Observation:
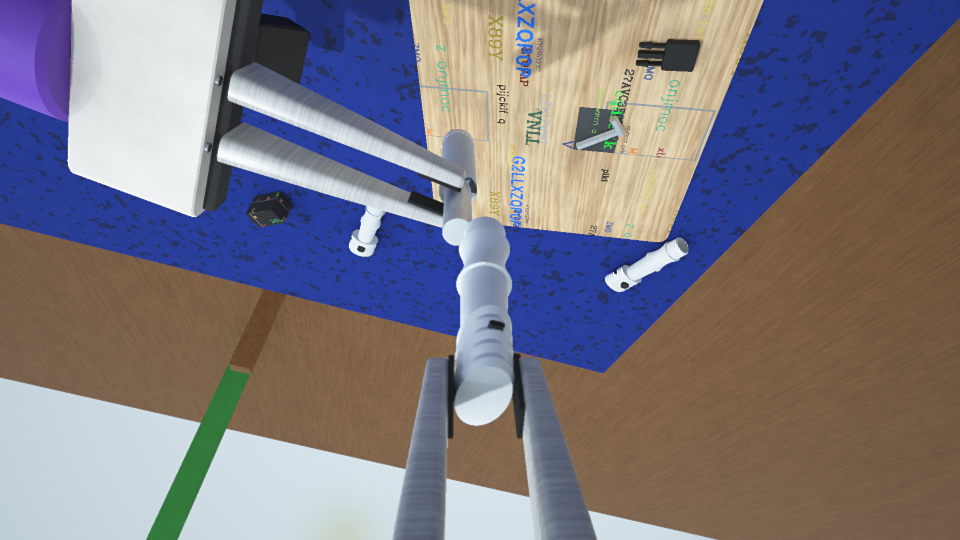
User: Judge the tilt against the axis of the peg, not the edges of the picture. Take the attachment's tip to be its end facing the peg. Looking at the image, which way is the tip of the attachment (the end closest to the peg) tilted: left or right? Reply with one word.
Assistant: right

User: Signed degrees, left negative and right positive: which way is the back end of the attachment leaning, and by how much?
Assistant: -3°

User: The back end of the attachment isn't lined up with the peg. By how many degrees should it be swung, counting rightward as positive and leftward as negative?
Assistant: +3°

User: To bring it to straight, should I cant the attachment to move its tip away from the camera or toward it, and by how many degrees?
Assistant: Tip away from the camera, 4°

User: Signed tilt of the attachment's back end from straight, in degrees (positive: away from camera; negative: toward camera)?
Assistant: +4°

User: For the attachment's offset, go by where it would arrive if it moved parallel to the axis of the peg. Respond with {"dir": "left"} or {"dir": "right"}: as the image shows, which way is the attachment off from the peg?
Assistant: {"dir": "right"}

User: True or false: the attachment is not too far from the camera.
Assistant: True

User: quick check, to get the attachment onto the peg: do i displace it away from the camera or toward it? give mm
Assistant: away from the camera, 4.2 mm
